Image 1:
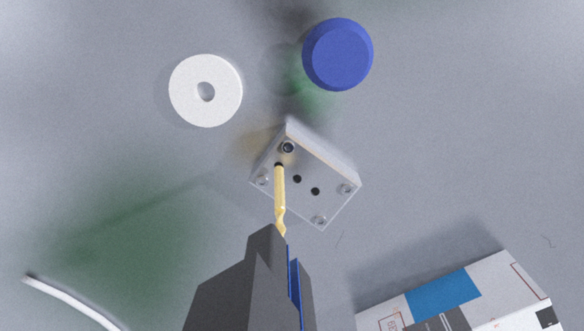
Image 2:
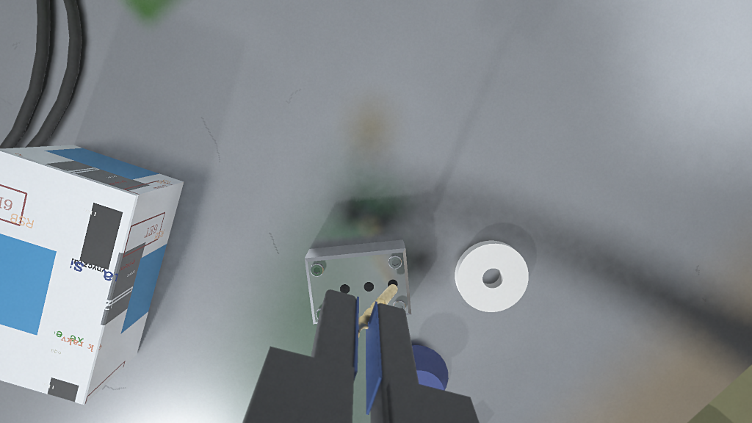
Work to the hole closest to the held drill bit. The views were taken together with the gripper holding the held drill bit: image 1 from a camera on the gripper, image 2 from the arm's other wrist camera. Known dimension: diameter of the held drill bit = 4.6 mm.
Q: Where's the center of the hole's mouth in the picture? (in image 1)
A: (278, 166)
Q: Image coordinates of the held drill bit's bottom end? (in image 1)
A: (278, 169)
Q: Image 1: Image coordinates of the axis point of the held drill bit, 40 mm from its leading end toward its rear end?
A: (280, 225)
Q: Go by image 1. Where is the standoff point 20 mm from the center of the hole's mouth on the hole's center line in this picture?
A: (276, 181)
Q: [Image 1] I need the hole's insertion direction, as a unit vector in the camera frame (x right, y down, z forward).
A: [0.02, -0.33, 0.94]
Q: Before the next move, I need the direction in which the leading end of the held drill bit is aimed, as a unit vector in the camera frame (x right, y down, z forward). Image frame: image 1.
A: [-0.04, -0.56, 0.83]
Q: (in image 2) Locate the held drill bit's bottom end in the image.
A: (393, 289)
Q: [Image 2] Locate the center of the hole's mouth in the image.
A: (392, 284)
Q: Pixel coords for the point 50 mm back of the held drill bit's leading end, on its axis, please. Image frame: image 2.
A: (369, 316)
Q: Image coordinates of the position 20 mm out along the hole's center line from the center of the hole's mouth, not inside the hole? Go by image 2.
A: (394, 300)
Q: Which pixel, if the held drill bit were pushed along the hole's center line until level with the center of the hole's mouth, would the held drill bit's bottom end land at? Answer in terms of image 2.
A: (392, 285)
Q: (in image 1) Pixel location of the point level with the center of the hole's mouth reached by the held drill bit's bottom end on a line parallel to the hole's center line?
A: (279, 165)
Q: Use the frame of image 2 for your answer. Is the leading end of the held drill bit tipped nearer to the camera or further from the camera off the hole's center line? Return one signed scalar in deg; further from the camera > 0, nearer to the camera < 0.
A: 10
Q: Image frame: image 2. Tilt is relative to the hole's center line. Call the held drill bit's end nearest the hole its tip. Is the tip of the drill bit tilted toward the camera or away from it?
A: away
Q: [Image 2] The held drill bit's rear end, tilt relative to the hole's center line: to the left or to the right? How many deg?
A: Left, 11°
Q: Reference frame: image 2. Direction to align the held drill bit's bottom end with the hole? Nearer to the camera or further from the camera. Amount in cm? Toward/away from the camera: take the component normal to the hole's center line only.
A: Nearer, 0.05 cm
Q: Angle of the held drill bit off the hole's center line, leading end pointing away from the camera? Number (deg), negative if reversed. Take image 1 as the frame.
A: -14
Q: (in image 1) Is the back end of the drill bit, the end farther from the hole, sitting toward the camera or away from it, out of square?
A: Away from it
